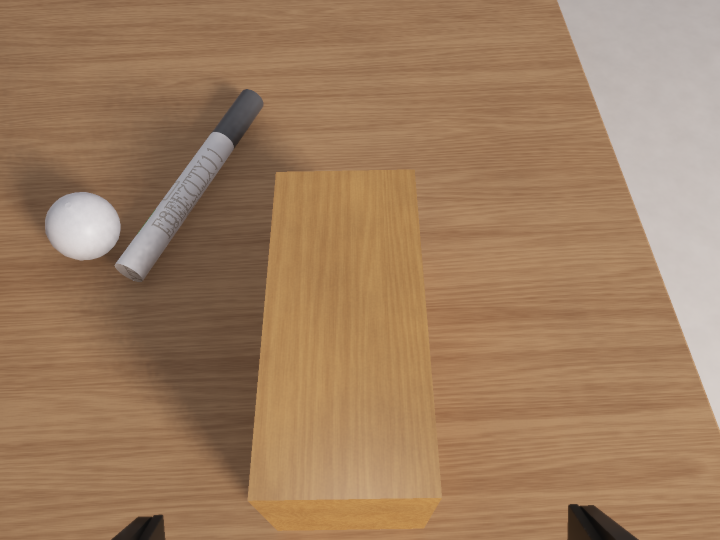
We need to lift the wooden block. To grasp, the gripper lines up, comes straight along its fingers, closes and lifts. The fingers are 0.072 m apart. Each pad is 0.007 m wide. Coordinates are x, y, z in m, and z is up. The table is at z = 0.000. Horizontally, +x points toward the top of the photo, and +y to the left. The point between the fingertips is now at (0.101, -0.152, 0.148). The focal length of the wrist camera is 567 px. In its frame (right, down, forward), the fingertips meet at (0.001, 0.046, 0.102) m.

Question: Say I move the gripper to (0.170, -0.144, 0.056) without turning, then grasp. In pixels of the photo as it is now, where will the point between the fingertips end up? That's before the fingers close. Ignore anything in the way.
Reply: (346, 366)

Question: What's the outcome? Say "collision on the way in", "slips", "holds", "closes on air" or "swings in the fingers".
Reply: holds

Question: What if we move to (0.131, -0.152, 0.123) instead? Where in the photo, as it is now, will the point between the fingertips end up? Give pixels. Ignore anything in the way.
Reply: (365, 408)

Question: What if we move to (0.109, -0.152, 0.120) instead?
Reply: (366, 508)

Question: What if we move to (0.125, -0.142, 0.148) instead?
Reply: (317, 398)

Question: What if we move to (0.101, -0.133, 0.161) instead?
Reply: (247, 515)

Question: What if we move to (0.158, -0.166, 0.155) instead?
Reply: (427, 245)
